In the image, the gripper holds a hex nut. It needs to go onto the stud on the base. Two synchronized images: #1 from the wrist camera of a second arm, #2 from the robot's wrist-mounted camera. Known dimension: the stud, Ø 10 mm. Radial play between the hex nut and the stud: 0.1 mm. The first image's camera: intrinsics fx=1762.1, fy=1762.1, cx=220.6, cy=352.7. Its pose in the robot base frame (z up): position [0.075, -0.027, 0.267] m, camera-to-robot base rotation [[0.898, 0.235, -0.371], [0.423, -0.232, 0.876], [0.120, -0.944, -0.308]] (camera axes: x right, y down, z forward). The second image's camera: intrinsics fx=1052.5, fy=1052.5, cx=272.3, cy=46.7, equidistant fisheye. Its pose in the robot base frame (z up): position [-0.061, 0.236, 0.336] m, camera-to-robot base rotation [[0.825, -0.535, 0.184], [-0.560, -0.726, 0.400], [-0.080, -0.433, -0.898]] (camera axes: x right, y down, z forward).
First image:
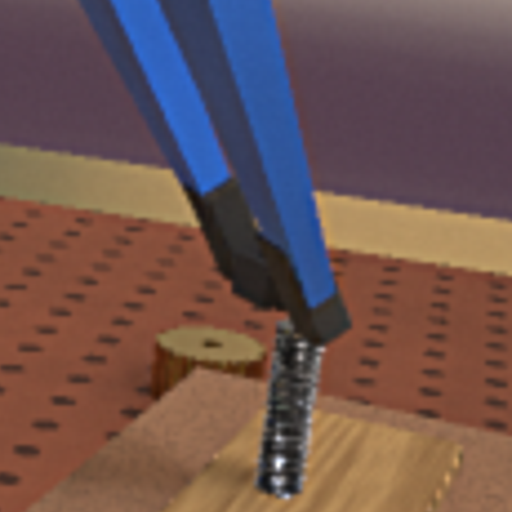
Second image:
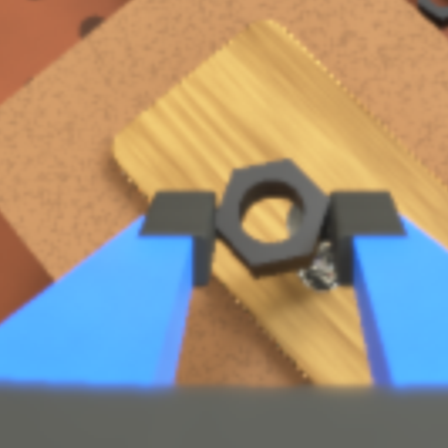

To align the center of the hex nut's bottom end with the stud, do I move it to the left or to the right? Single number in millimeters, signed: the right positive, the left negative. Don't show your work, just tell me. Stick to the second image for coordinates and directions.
7
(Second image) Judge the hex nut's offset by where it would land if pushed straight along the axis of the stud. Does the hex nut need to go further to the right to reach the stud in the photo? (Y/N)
Y
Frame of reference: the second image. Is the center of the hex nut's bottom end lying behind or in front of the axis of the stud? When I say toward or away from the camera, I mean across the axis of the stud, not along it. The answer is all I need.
in front
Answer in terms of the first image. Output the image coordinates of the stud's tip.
x=301, y=326
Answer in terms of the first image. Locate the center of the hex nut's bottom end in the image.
x=275, y=298
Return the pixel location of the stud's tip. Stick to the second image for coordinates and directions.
x=315, y=219
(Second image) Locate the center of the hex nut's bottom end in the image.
x=274, y=227
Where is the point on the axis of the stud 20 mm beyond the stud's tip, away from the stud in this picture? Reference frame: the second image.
x=309, y=181
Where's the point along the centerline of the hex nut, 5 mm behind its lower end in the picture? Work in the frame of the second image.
x=272, y=217
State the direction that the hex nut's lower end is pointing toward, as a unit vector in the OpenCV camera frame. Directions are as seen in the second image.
[0.05, 0.47, 0.88]
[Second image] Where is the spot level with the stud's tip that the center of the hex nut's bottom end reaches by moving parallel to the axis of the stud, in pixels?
x=275, y=233
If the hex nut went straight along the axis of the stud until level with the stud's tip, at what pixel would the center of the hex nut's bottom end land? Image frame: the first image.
x=273, y=316
